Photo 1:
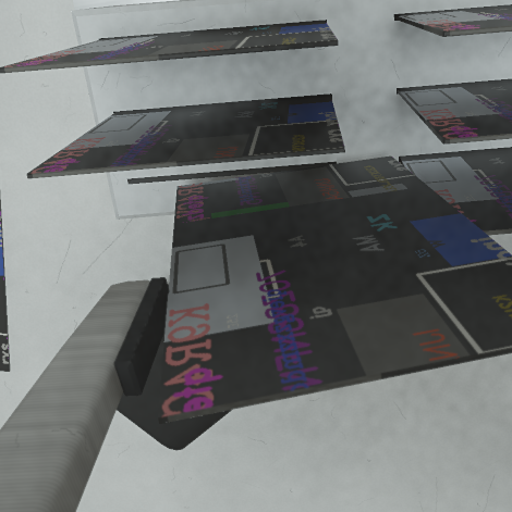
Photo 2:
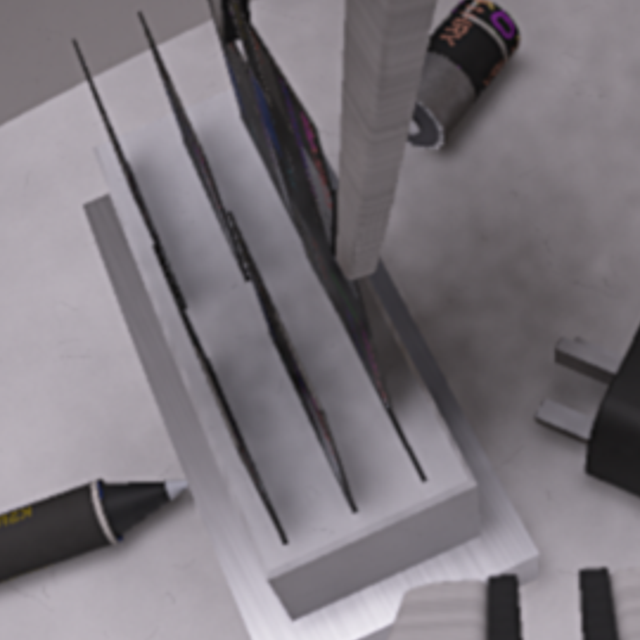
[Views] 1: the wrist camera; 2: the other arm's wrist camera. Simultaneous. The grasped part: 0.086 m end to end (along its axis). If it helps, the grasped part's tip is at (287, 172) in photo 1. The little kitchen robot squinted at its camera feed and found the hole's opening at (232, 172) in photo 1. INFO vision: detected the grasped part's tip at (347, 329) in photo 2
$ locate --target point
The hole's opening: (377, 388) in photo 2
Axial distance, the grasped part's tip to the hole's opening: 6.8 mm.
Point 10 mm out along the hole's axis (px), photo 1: (227, 184)
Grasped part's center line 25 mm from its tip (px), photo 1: (304, 204)
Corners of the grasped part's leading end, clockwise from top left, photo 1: (182, 185), (386, 156), (386, 159), (183, 188)
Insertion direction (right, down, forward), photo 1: [-0.03, -0.36, 0.93]
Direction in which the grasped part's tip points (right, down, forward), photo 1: [-0.20, -0.34, 0.92]
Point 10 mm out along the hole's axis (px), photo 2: (373, 368)
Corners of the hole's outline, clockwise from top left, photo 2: (333, 305), (338, 303), (426, 477), (420, 480)
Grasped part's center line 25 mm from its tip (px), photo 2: (326, 260)
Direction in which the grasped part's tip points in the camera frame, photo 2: [0.10, 0.53, 0.84]
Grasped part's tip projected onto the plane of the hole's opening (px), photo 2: (350, 342)
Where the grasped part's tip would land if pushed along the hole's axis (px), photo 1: (287, 164)

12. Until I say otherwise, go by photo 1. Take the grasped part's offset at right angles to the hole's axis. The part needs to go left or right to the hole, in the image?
Left

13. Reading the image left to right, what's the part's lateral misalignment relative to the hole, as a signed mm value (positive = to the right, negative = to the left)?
+13.5 mm

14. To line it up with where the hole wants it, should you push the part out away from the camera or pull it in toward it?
Push out

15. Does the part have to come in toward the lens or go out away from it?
out

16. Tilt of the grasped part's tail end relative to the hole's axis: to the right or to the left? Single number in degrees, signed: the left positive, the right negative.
-9.1

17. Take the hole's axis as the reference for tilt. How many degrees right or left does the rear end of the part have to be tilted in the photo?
9.1° left.

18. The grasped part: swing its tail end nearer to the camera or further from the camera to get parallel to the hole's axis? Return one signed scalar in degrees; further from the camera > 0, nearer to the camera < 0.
3.0
